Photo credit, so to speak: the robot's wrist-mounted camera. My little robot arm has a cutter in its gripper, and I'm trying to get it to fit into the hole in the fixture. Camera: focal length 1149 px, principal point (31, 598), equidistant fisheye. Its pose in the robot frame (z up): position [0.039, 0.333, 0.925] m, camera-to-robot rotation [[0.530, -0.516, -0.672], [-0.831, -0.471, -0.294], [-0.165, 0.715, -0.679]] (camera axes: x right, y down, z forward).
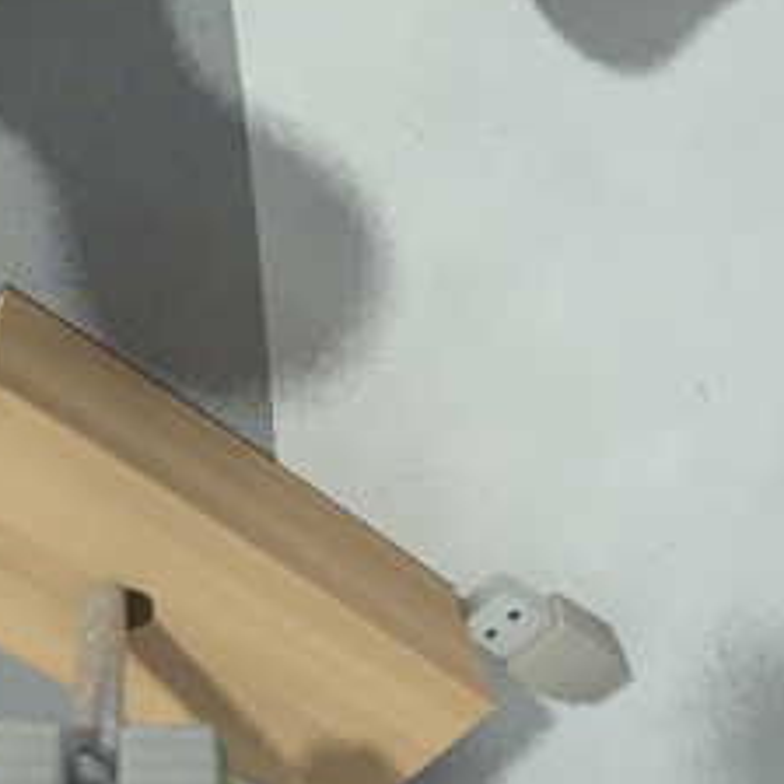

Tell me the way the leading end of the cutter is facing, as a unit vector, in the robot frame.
[-0.15, 0.01, -0.99]
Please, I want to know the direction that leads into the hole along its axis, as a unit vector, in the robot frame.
[-0.19, 0.00, -0.98]
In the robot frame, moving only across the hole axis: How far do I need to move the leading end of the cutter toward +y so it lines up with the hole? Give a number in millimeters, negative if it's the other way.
-4.1
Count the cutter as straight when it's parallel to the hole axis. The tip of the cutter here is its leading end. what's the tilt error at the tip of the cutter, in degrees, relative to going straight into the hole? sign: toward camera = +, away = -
+2°
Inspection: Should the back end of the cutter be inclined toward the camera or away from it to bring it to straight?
The back end should be inclined 2° toward the camera.
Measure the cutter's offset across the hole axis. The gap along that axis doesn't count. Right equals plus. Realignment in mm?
3.3 mm
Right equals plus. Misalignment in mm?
-3.3 mm
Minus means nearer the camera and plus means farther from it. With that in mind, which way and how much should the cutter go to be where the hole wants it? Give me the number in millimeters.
+2.4 mm
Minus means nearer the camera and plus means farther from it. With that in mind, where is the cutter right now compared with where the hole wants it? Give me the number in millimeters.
-2.4 mm
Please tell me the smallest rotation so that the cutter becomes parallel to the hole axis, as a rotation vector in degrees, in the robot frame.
[0, 2, 0]
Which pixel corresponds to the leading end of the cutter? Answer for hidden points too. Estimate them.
(103, 595)
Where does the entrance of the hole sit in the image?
(128, 609)
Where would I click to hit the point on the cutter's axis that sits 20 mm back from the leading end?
(97, 705)
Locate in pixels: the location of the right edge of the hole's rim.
(154, 609)
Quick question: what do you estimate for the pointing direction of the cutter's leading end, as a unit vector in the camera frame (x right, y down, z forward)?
[0.08, -0.63, 0.77]
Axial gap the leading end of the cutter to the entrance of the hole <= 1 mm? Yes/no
yes
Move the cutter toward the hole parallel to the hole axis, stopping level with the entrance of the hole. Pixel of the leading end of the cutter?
(103, 594)
